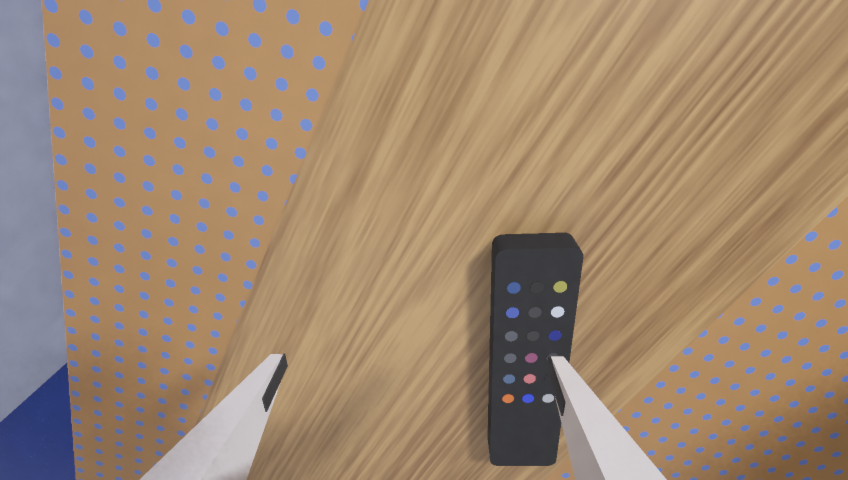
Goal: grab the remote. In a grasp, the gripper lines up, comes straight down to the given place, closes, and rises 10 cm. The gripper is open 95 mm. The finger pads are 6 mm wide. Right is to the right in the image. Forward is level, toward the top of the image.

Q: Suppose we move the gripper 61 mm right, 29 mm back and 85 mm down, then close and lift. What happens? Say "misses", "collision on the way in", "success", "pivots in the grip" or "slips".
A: success

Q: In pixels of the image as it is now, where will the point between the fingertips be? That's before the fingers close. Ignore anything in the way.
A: (532, 297)

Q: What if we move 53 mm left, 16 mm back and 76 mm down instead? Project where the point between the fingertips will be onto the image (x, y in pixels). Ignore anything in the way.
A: (326, 283)

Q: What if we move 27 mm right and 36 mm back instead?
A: (483, 431)
